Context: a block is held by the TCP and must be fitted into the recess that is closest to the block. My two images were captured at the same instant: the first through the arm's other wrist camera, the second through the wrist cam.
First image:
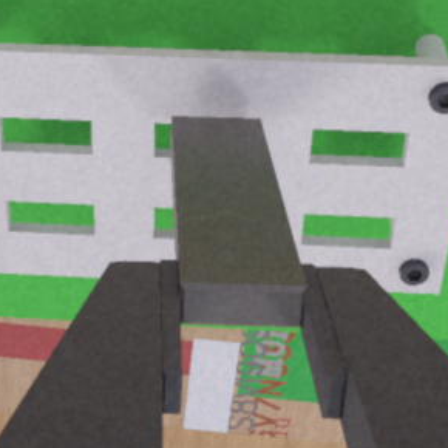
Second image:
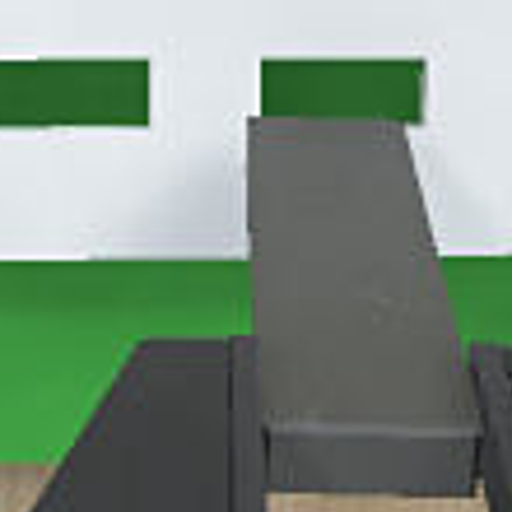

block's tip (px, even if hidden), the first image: [215, 131]
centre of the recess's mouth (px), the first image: [200, 142]
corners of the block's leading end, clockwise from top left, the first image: [174, 117], [256, 120], [254, 145], [173, 142]
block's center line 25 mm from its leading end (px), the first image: [224, 189]
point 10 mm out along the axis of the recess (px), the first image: [198, 174]
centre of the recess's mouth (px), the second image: [344, 93]
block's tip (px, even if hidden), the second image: [323, 143]
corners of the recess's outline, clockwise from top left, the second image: [261, 58], [428, 57], [426, 128], [260, 130]
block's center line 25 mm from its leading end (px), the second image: [339, 249]
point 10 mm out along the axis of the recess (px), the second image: [358, 108]
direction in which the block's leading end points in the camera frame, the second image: [0.01, -0.39, 0.92]
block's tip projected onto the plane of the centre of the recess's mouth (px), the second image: [319, 137]
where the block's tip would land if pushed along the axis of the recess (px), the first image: [215, 121]
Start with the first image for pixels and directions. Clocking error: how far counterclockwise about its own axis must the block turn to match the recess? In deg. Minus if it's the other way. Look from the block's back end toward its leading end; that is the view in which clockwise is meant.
1
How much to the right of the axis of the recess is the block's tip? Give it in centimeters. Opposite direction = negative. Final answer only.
0.24
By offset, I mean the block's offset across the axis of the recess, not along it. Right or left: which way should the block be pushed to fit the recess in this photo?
It should be pushed to the left.
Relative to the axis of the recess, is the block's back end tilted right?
yes
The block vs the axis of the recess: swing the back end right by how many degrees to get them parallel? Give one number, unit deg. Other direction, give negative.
-4
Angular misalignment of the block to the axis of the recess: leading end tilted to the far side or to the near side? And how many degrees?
12° to the far side
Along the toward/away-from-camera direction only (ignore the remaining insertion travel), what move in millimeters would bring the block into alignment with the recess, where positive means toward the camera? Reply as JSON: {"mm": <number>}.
{"mm": -4.4}
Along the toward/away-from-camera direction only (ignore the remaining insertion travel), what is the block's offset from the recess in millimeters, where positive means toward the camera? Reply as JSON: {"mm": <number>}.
{"mm": 4.4}
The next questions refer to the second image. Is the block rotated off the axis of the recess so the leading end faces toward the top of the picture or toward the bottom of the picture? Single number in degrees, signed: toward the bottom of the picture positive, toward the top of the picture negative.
-11
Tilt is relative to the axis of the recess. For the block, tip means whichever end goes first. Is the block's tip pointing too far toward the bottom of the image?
No
